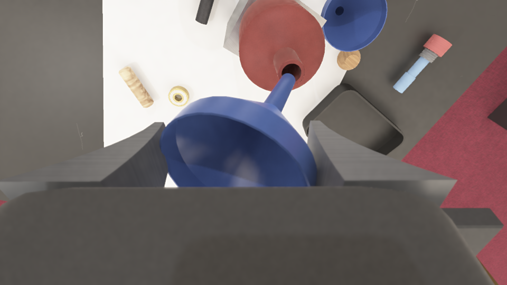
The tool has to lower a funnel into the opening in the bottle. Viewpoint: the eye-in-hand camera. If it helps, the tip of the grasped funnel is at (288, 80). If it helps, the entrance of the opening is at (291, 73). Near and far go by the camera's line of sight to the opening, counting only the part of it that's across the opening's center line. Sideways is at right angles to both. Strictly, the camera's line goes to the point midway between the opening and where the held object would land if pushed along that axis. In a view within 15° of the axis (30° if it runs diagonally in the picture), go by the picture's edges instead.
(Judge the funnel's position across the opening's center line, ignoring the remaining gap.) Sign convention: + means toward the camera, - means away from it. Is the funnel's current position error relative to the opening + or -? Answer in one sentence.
The error is -.
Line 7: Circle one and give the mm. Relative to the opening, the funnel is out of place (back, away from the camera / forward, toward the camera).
Back, away from the camera, 2.0 mm
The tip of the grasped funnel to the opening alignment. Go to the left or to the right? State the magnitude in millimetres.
right, 3.2 mm
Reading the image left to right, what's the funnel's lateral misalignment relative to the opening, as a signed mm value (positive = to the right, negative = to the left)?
-3.2 mm
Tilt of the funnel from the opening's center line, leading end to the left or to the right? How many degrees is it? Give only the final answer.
right, 24°
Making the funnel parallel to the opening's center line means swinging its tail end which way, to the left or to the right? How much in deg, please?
right, 24°
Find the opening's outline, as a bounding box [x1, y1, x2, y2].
[281, 63, 301, 82]
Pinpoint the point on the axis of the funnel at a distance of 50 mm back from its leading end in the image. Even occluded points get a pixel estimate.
(258, 131)
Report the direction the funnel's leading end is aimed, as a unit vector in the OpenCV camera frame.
[0.35, -0.62, 0.70]
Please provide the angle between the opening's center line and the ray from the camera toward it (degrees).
23°
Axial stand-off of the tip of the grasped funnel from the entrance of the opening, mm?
2.5 mm
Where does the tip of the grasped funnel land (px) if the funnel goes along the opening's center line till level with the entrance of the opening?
(287, 78)
